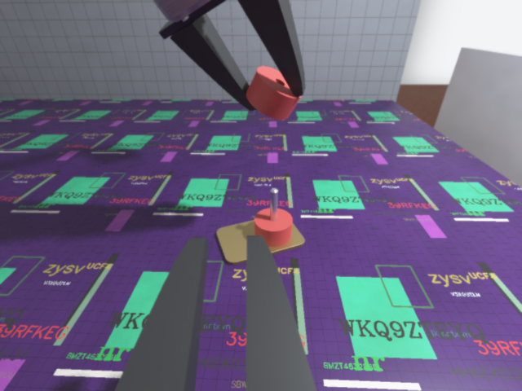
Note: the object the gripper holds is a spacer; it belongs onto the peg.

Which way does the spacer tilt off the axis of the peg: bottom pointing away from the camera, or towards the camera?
Away
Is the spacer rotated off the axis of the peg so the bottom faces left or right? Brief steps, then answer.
Bottom at (267, 104)
20 mm back along its center line: (279, 83)
If it were straight, that would be at (268, 78)
The difference has a component of 11.7 px right
At about 1.27 px/mm, that's 11.7 / 1.27 = 9.2 mm
Its top leans asin(9.2 / 20) = 27° that way, so its bottom points left
Answer: Left
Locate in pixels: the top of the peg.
(274, 189)
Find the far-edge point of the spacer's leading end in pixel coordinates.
(270, 94)
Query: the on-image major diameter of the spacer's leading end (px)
49
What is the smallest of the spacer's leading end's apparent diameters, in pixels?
21
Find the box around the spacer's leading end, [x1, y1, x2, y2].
[246, 89, 288, 120]
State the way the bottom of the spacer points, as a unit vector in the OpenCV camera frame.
[-0.45, 0.62, 0.65]
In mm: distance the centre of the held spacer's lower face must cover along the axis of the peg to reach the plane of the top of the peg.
81.3 mm
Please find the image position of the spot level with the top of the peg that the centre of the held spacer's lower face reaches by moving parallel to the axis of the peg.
(267, 187)
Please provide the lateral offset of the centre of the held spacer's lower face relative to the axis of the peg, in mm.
6.9
